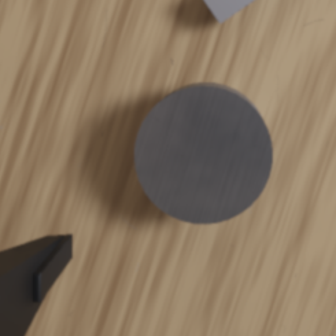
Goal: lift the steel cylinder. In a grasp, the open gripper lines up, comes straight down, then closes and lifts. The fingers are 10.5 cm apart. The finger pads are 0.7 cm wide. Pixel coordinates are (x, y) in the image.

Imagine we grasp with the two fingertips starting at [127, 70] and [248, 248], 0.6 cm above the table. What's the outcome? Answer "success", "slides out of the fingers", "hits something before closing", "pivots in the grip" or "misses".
success
